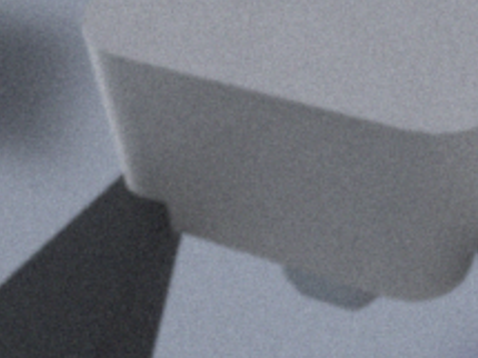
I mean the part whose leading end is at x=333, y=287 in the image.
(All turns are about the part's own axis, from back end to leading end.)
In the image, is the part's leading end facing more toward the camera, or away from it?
Away
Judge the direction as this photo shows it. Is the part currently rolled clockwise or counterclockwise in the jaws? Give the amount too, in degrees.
Clockwise, 21°
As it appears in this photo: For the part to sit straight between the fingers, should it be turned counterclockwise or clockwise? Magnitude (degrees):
Counterclockwise, 21°
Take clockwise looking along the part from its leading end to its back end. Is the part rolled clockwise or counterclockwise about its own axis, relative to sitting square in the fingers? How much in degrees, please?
Counterclockwise, 21°
